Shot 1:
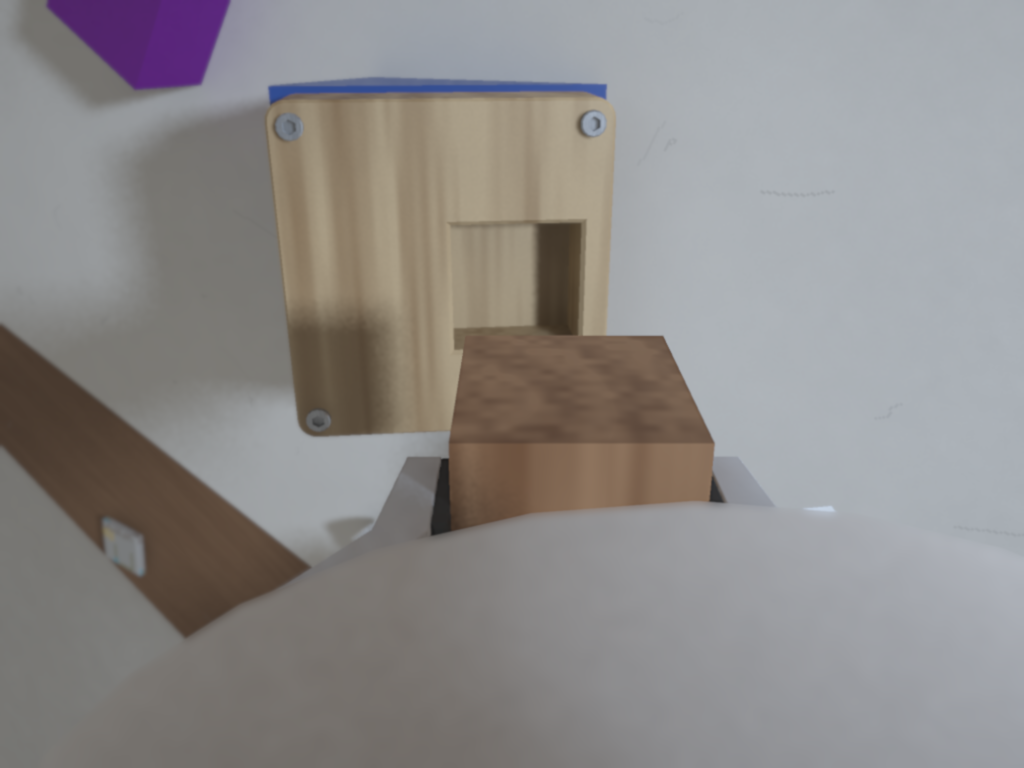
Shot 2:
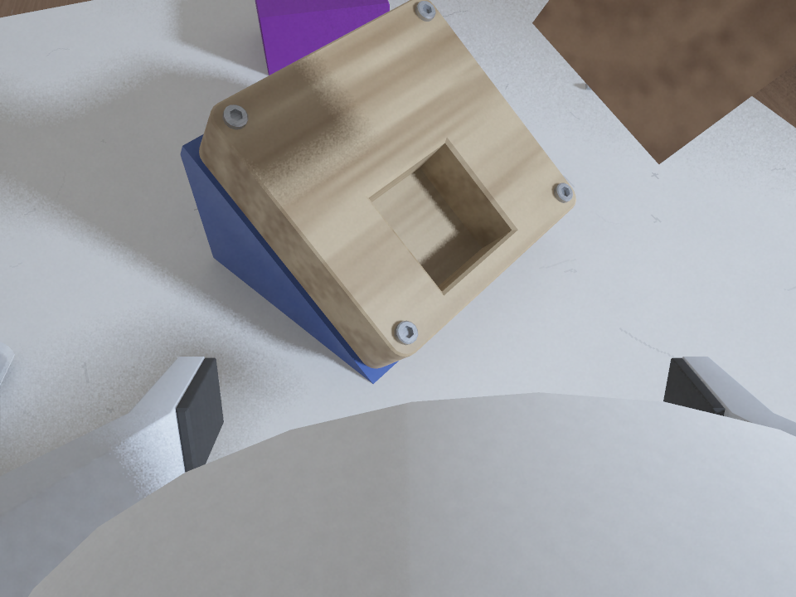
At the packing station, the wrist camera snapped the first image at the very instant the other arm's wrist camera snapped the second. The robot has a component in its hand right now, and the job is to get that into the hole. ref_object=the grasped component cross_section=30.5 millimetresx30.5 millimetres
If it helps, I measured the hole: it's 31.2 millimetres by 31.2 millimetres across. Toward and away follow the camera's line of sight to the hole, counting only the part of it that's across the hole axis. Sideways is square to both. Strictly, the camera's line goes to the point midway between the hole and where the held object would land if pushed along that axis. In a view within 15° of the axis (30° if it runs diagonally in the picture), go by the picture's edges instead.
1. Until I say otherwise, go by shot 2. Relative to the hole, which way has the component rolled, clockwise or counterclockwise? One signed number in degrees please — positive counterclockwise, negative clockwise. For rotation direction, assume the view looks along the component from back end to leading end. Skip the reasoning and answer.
0

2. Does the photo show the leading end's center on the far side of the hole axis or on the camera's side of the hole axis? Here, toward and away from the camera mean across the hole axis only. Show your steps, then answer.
Shot 2: leading end at [642, 55], hole at [445, 213]
Shot 1: leading end at [562, 424], hole at [516, 288]
Let g be the gap along the axis, d the offset away from shot 2's camera, and s the offset downward in shot 2
s ≈ -0.7 mm
In shot 2 it looks 42.9 mm out along the axis: 0.59 g + 0.81 d = 42.9
In shot 1 it looks 23.0 mm out along the axis: 0.3 g - 0.89 d + 0.34 s = 23.0
Solving: g = 74.2 mm, d = -1.1 mm
Final answer: Camera's side

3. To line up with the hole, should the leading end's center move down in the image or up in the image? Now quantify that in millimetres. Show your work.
Leading end at [642, 55], hole at [445, 213]
Gap along the axis ≈ 74.4 mm
Pushed straight in, it lands at [441, 212]
Its miss has a component of 2.6 px up in the image
Scale that way ≈ 3.7 px/mm
Offset = 2.6 / 3.7 = 0.7 mm
Final answer: Down, 0.7 mm

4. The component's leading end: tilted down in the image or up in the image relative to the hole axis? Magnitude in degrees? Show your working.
Leading end at [642, 55]
10 mm back along its center line: [685, 14]
If it were straight, that would be at [689, 19]
The difference has a component of 6.7 px up in the image
At about 6.36 px/mm, that's 6.7 / 6.36 = 1.1 mm
Its back end leans asin(1.1 / 10) = 6° that way, so its leading end points down in the image
Final answer: Down, 6°
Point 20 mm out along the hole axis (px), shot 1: [526, 314]
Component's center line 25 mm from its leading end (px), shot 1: [571, 505]
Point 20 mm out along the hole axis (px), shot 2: [483, 183]
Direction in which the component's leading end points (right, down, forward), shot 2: [-0.34, 0.33, 0.88]
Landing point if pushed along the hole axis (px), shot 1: [513, 292]

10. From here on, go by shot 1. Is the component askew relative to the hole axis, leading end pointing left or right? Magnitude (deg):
Right, 6°

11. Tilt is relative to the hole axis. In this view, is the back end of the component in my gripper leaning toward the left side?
Yes

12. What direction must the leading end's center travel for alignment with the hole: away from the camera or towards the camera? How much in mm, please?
Towards, 0.6 mm

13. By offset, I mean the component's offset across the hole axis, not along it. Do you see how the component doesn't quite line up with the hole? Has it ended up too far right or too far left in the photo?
It's ended up too far left.

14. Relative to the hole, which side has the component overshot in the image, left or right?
Left
